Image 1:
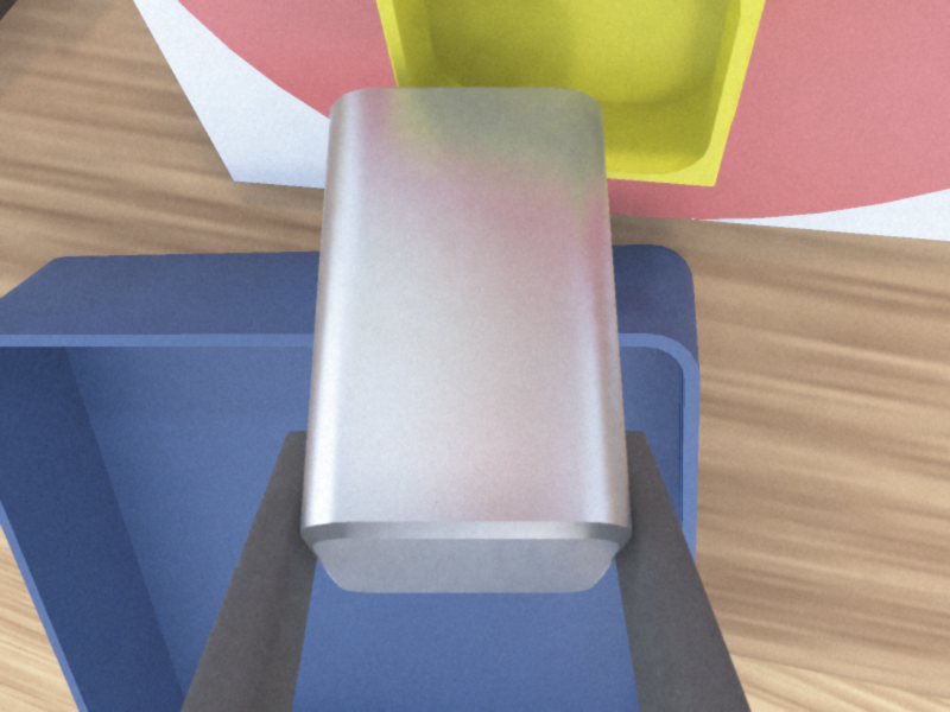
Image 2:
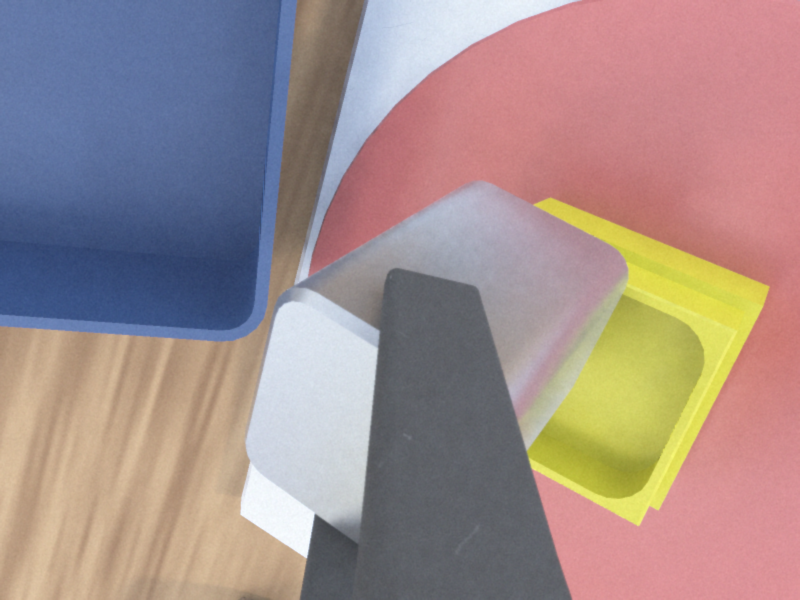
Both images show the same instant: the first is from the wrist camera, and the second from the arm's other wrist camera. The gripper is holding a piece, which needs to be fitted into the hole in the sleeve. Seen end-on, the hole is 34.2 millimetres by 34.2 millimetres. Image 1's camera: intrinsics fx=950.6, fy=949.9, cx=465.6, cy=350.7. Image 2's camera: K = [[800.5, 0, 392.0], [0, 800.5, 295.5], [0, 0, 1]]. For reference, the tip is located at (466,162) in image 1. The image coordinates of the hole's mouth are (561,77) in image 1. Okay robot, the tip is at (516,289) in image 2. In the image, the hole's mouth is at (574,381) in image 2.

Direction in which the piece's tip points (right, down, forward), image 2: [0.51, -0.37, 0.78]
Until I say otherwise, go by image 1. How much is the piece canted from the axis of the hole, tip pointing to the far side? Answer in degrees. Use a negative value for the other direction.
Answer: 2
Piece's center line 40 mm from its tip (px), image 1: (466,481)
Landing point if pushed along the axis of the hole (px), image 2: (522,286)
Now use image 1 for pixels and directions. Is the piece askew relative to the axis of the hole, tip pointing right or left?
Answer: Left
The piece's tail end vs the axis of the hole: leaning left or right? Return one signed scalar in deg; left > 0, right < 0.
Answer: -9
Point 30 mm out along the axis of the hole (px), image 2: (511,454)
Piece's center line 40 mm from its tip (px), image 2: (393,406)
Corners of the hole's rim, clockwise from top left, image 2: (515,247), (720,336), (632,513), (454,417)
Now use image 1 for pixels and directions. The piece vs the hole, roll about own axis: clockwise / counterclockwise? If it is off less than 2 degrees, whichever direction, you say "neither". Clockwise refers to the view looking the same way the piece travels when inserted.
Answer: Clockwise
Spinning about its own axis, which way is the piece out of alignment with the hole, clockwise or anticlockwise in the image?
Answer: It's out clockwise.
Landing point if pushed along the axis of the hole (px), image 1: (469,145)
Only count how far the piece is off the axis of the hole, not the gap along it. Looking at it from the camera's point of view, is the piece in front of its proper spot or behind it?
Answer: behind
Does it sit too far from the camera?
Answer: Yes.
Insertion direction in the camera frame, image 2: [0.47, -0.23, 0.85]
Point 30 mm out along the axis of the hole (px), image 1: (525,328)
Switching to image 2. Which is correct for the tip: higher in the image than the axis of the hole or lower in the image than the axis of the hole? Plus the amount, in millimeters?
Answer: Higher, 14.9 mm
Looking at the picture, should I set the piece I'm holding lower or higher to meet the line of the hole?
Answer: lower
